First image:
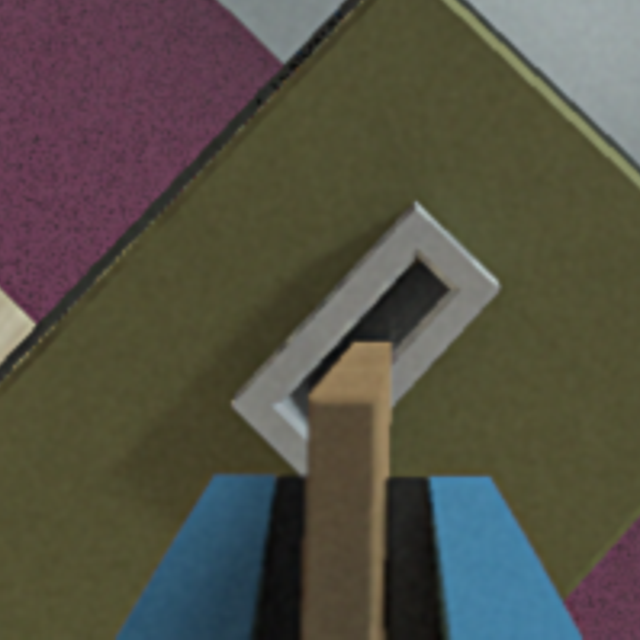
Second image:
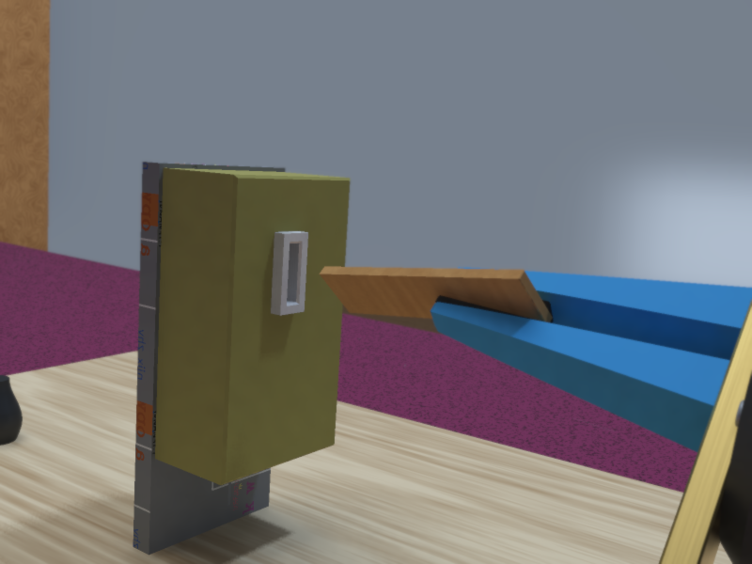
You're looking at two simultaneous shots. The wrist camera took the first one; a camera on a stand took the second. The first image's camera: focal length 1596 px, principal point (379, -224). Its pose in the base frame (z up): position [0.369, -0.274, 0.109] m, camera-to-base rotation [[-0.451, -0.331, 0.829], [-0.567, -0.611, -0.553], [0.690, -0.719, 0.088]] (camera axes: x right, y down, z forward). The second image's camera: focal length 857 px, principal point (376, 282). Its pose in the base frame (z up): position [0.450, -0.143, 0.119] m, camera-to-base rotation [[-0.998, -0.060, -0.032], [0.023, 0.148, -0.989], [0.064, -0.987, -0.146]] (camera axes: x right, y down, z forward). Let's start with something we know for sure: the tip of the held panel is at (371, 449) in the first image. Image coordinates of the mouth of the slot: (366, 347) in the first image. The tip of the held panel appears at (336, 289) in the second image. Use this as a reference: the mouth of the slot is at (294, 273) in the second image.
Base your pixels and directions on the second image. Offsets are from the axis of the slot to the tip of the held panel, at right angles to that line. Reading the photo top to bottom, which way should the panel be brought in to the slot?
Toward the top
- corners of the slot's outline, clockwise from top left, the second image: (291, 243), (300, 243), (297, 302), (288, 303)
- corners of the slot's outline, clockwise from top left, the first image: (417, 257), (451, 290), (315, 438), (281, 404)
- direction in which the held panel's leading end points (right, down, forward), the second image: [-0.70, -0.02, 0.71]
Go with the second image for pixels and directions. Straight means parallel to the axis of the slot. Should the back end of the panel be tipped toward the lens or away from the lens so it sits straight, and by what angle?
Away from the lens, 9°
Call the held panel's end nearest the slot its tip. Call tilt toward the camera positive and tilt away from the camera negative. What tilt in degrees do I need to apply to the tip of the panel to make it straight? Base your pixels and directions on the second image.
+9°
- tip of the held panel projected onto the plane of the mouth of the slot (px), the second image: (302, 283)
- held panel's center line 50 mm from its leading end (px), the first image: (351, 555)
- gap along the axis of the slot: 12.4 mm
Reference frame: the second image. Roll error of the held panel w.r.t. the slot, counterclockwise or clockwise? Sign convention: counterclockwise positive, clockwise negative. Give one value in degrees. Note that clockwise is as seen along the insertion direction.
43
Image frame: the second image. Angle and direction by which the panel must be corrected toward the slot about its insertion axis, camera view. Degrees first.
43° clockwise
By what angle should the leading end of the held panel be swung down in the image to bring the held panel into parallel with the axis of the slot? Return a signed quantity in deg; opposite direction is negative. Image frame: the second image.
-6
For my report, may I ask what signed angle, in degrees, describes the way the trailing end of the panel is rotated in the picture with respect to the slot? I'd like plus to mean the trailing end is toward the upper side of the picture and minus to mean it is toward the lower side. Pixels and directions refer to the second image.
+6°
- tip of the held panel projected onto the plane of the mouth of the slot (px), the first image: (372, 404)
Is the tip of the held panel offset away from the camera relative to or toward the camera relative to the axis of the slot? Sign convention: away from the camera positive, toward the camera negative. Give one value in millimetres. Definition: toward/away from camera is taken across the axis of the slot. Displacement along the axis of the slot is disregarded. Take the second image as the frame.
4.1
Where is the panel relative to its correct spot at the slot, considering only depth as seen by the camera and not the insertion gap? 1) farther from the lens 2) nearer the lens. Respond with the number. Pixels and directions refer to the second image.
1
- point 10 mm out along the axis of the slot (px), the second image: (322, 278)
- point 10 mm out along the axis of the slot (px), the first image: (365, 377)
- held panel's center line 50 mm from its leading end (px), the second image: (484, 296)
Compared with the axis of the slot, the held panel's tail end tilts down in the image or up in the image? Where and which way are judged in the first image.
up
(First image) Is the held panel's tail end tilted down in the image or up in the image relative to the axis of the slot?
up
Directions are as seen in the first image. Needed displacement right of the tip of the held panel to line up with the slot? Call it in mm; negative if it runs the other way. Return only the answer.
-0.5
